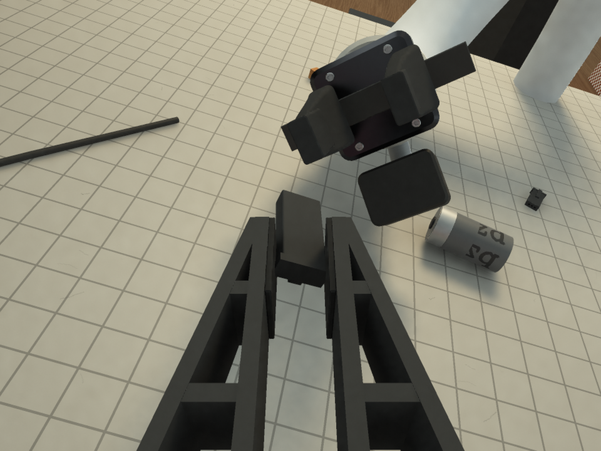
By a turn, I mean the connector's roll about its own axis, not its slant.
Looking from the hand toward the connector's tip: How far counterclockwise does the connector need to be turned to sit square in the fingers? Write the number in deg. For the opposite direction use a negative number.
+23.3
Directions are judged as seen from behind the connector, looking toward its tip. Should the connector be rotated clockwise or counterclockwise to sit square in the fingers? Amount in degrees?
23.3 degrees counterclockwise
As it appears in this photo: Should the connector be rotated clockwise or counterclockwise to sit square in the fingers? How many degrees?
23.3 degrees counterclockwise
